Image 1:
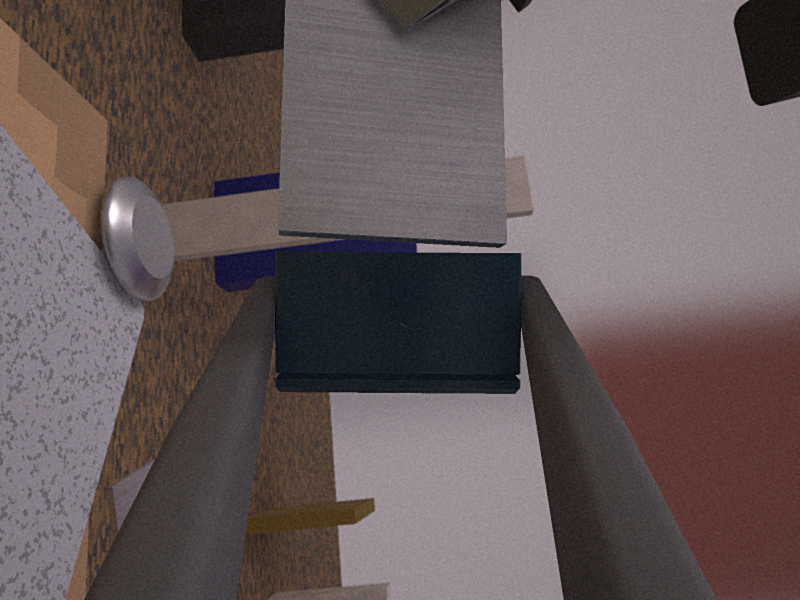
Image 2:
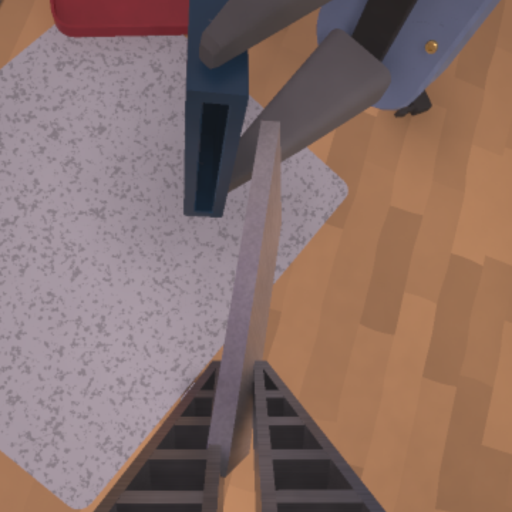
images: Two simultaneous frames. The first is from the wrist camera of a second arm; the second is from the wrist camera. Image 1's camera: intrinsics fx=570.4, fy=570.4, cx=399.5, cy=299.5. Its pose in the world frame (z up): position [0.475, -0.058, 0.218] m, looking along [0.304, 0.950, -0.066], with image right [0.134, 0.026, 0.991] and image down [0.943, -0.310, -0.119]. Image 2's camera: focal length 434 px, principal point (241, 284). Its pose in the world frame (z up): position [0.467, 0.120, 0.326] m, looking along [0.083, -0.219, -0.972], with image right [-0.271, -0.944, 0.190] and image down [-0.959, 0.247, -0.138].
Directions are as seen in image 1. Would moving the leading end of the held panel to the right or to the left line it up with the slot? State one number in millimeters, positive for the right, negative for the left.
0.7
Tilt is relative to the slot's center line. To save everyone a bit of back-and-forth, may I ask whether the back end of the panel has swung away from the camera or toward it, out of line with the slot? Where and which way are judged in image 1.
Away
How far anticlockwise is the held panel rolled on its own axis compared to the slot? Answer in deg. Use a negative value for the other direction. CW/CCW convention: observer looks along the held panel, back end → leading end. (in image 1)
13
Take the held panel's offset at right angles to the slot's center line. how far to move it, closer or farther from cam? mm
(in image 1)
farther, 19.0 mm
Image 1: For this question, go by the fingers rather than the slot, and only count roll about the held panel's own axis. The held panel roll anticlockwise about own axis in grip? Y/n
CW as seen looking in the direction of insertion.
Yes
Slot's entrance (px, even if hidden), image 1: (398, 254)
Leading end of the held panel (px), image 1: (395, 240)
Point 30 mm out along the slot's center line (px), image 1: (399, 143)
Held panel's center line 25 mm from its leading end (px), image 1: (396, 140)
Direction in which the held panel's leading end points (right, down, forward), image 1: [0.00, 0.99, -0.14]
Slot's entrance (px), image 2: (208, 170)
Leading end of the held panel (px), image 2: (273, 182)
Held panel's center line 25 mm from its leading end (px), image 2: (261, 262)
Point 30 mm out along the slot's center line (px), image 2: (206, 270)
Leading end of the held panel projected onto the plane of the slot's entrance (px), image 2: (273, 175)
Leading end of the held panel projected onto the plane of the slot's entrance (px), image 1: (395, 248)
